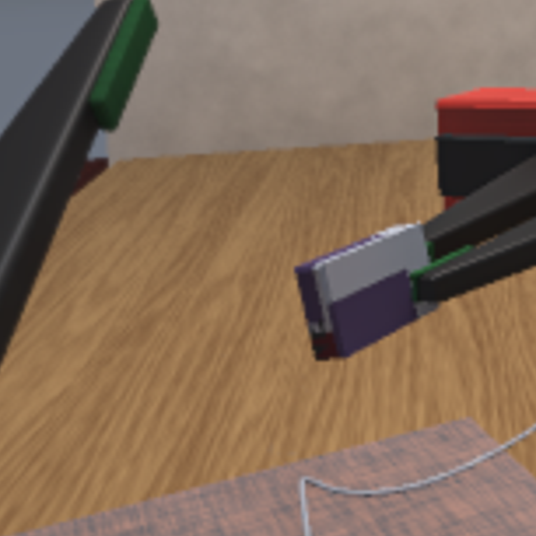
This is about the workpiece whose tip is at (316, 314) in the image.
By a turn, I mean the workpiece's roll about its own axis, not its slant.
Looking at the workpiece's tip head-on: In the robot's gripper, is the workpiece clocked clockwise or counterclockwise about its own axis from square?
Counterclockwise
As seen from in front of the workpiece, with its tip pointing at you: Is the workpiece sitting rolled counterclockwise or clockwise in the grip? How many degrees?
11° counterclockwise
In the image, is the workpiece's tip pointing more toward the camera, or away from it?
Toward
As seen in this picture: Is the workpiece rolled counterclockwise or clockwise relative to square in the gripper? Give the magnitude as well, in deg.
11° counterclockwise
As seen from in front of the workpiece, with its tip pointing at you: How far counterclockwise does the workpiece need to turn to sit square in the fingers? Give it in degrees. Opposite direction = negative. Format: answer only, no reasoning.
-11
